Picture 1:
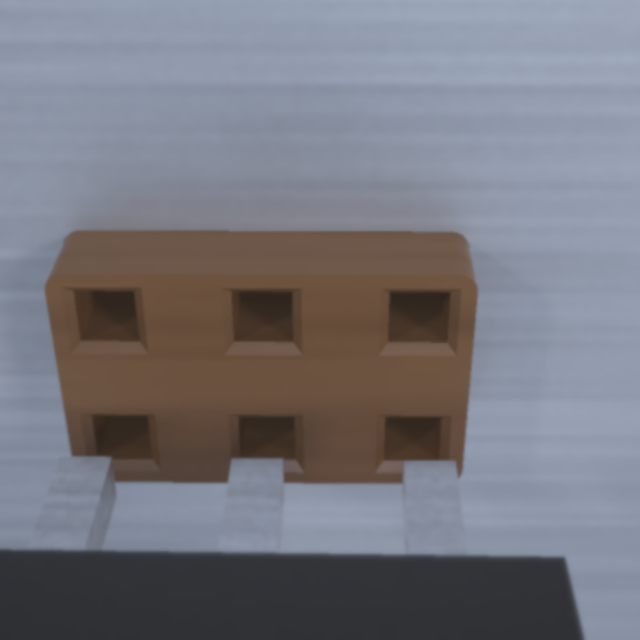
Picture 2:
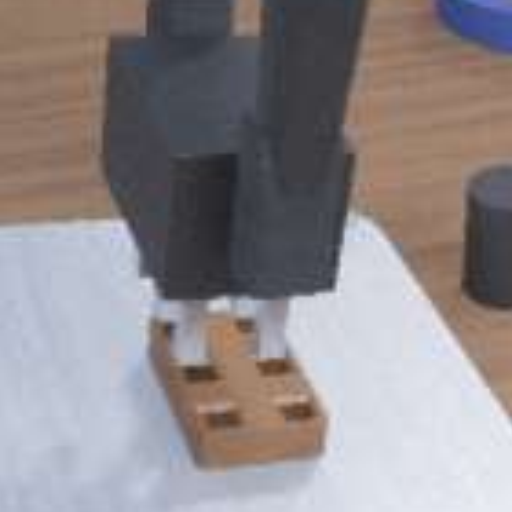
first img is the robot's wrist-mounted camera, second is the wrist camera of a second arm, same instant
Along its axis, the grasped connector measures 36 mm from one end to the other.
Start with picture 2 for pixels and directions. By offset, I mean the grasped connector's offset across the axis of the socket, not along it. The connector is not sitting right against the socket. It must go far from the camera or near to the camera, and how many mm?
Far from the camera, by 2.1 mm.
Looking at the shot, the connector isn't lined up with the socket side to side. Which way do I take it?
Right
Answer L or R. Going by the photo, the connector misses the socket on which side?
L
